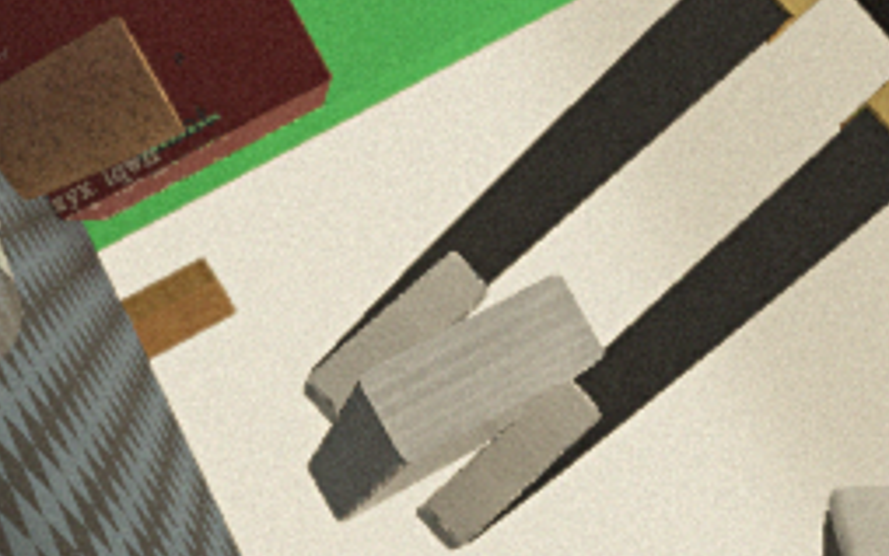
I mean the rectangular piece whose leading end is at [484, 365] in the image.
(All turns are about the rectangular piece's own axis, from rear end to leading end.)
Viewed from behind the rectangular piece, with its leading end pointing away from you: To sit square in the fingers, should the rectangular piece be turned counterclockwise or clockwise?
Clockwise
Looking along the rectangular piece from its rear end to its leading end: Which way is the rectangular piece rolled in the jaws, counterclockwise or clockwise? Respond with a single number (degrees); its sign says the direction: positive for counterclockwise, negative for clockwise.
13
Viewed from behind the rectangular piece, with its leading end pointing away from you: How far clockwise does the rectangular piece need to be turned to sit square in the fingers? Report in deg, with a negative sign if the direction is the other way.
13
